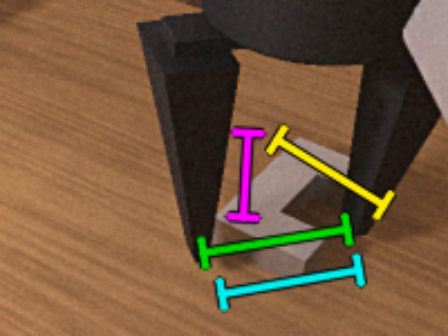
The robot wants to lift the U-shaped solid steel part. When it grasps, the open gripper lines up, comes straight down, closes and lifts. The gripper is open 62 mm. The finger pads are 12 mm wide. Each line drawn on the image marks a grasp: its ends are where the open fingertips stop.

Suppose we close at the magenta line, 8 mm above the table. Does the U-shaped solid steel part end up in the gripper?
No.
